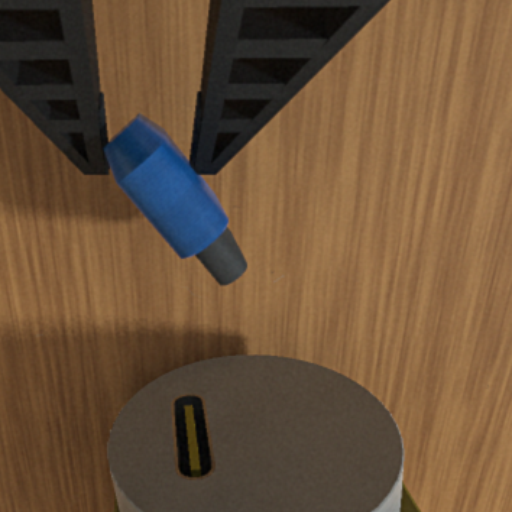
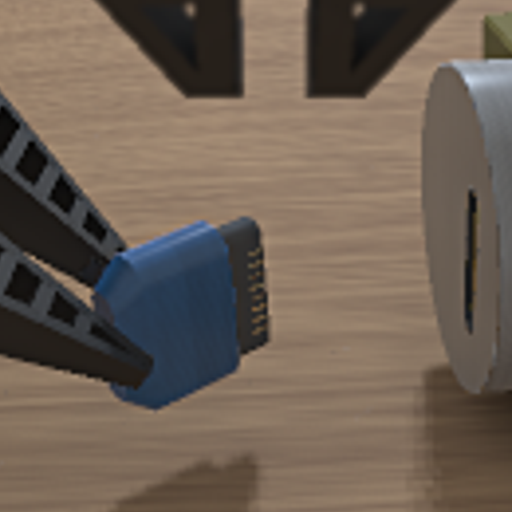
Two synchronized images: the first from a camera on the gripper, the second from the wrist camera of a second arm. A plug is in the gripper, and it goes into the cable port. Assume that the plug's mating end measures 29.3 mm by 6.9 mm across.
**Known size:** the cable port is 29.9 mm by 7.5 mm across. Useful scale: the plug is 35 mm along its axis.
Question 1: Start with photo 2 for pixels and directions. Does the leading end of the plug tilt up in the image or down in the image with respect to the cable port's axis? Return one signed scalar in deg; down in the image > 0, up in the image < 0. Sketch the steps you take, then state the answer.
Leading end at [256, 281]
20 mm back along its center line: [174, 318]
If it were straight, that would be at [158, 290]
The difference has a component of 28.3 px down in the image
At about 5.05 px/mm, that's 28.3 / 5.05 = 5.6 mm
Its tail end leans asin(5.6 / 20) = 16° that way, so its leading end points up in the image
Answer: -16

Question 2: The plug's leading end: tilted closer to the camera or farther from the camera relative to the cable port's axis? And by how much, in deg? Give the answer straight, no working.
farther, 27°

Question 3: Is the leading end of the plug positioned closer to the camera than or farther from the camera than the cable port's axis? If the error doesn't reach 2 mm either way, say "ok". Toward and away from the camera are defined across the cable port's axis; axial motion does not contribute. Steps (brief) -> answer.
Photo 2: leading end at [256, 281], cable port at [470, 261]
Photo 1: leading end at [226, 256], cable port at [191, 432]
Let g be the gap along the axis, d the offset away from photo 2's camera, and s the offset downward in photo 2
s ≈ 0.2 mm
In photo 2 it looks 43.1 mm out along the axis: 0.97 g + 0.23 d = 43.1
In photo 1 it looks 13.0 mm across the axis (right is positive): 0.87 d - 0.49 s = 13.0
Solving: g = 40.9 mm, d = 15.1 mm
Answer: farther

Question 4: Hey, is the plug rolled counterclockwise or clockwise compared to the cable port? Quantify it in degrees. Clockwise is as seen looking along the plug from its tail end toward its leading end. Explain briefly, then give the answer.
Across its leading end, its midline runs from [251, 217] to [262, 341]
Matched to the cable port, that would run from [251, 217] to [262, 341]
So it's rolled about 0°
Answer: 0°
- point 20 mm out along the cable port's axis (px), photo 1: [181, 361]
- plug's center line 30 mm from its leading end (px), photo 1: [138, 148]
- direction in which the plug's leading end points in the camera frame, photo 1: [0.65, 0.71, 0.28]
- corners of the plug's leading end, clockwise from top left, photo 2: [240, 211], [261, 223], [272, 348], [252, 334]
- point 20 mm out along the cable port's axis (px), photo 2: [369, 269]
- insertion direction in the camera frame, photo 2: [0.99, -0.10, 0.03]
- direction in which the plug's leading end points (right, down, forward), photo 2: [0.81, -0.40, 0.44]
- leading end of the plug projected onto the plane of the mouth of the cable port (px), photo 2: [454, 263]
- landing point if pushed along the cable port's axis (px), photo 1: [239, 407]
